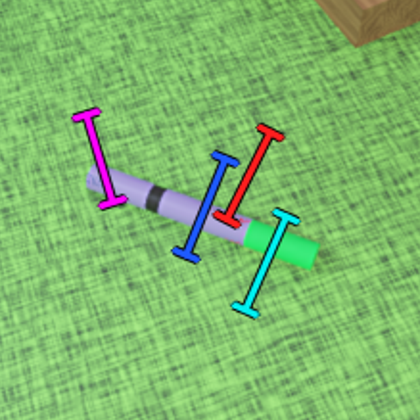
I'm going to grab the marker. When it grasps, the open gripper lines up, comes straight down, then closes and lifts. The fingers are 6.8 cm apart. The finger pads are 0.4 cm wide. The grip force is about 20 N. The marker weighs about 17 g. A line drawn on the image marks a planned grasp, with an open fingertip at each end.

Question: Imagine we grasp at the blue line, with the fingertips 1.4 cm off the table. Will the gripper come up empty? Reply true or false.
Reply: true
